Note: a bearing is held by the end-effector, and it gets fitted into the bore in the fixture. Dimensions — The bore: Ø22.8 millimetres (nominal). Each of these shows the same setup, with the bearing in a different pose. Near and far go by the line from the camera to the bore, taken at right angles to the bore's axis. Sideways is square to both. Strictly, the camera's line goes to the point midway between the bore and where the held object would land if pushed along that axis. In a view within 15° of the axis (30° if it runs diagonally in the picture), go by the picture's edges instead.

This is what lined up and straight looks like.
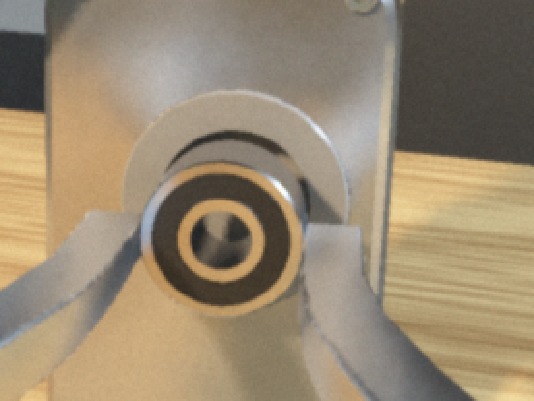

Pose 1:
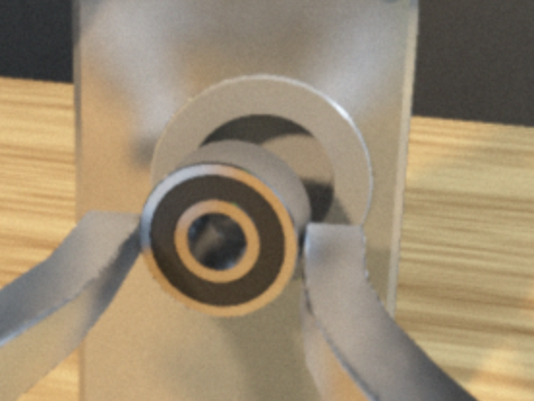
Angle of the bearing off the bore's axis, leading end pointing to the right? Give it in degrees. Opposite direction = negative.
11
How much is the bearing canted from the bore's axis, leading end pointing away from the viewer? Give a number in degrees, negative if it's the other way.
0
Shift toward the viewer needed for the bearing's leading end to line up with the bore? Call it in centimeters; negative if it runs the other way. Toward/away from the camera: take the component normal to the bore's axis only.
0.1
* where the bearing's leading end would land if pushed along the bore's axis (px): (239, 190)
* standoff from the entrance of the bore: 0.9 cm

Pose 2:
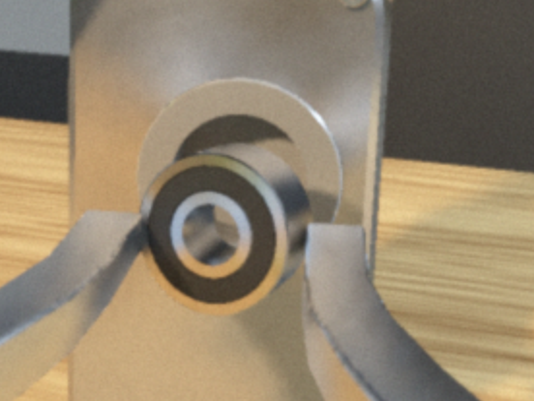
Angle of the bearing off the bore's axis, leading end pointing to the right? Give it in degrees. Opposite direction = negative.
17
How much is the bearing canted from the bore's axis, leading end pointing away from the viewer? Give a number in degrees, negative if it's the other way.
0
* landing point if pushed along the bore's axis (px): (252, 182)
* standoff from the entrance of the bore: 1.9 cm

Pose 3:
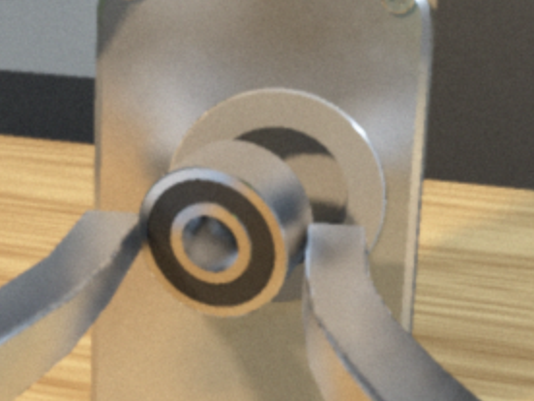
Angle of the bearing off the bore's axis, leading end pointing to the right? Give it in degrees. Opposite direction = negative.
13
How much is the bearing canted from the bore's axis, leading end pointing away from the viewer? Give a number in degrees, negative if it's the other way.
-13
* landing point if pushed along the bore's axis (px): (247, 192)
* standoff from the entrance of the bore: 1.1 cm

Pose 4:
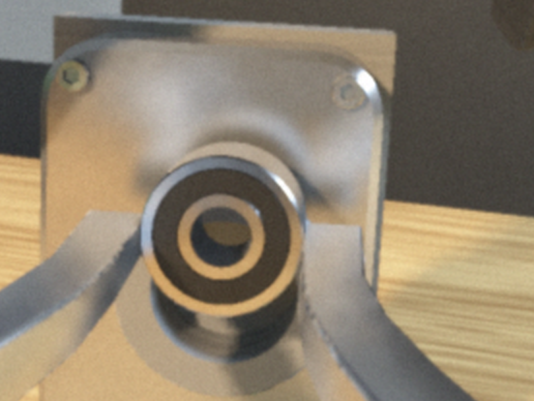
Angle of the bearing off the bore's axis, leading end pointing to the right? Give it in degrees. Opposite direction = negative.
1
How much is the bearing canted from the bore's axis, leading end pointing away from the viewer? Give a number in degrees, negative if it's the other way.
3
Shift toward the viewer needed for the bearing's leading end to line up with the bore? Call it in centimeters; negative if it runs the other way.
-1.3
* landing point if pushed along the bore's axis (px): (234, 207)
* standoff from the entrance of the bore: 0.5 cm

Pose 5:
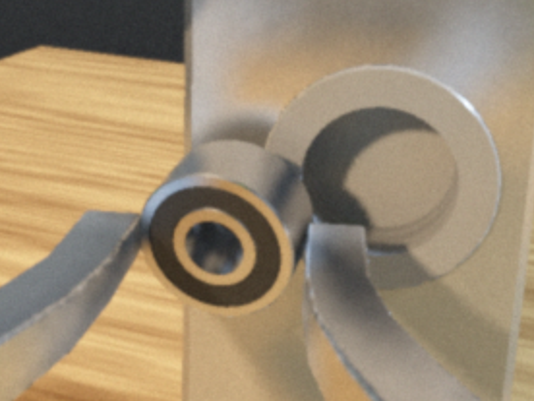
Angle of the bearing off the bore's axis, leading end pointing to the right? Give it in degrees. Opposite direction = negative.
6
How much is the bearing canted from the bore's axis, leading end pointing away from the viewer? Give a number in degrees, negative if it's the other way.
-9
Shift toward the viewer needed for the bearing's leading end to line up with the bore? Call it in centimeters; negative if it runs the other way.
0.9
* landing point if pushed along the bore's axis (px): (242, 200)
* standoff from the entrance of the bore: 0.3 cm

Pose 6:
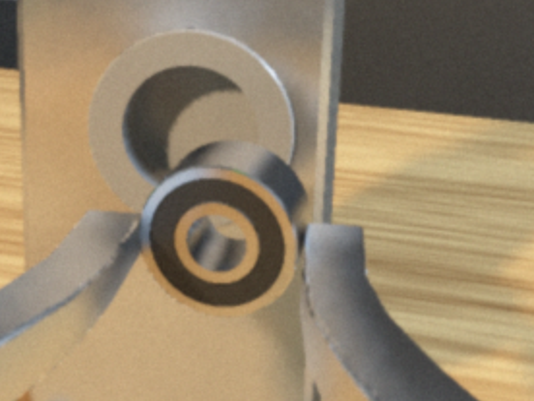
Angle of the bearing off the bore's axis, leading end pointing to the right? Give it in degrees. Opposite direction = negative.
6
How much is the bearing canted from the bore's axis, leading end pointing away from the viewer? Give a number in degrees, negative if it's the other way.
-5
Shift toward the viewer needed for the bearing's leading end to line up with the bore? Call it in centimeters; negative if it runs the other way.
0.2
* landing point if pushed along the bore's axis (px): (249, 168)
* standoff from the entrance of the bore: 2.0 cm

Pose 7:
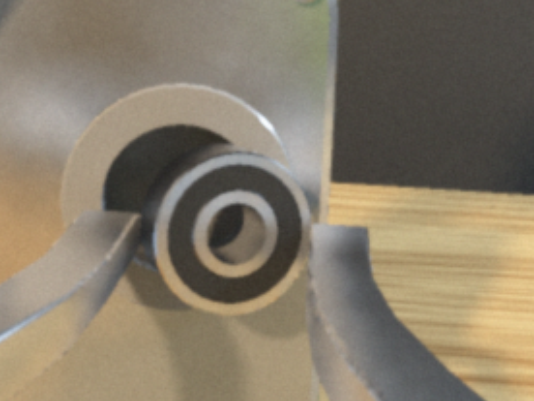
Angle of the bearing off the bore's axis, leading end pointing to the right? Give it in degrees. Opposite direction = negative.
-14
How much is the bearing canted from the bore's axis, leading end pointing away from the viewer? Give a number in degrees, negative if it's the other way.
5
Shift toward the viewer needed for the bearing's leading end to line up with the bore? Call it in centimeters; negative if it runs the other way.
0.2
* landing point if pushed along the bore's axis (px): (215, 212)
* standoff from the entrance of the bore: 0.4 cm
